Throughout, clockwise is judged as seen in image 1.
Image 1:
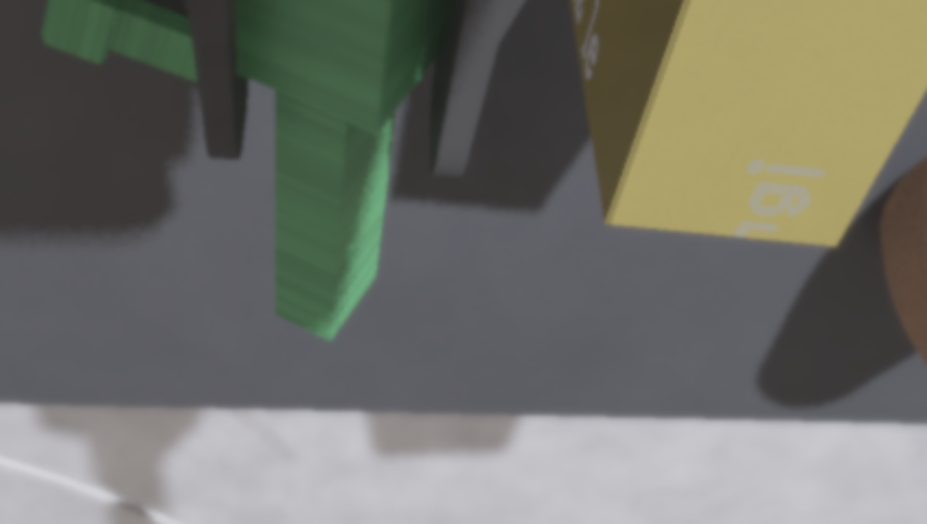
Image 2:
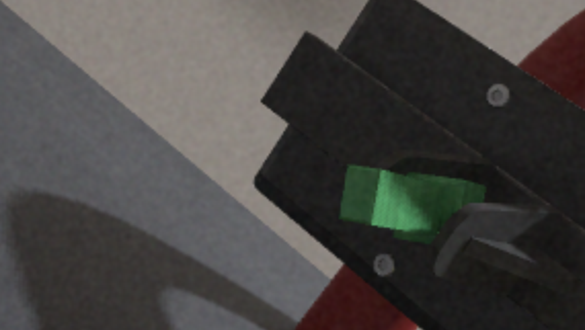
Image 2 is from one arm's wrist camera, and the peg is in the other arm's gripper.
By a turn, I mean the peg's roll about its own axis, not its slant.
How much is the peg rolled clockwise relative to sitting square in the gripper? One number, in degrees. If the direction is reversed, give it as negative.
26.3
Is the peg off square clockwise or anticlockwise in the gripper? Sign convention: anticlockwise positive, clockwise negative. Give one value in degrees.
-26.3
